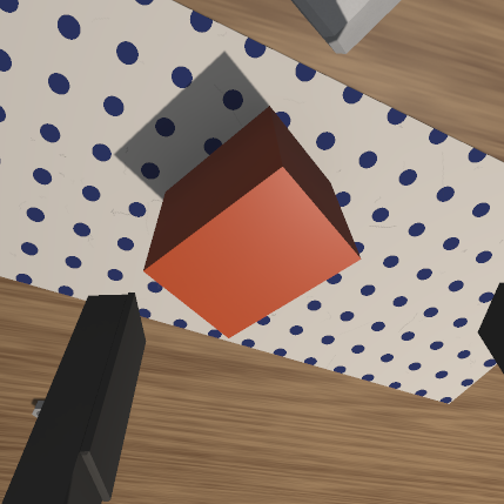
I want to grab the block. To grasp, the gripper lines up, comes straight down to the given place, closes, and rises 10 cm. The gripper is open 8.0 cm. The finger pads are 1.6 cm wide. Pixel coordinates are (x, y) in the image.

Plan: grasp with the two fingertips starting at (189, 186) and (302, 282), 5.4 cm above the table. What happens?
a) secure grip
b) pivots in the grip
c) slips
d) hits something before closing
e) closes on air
a
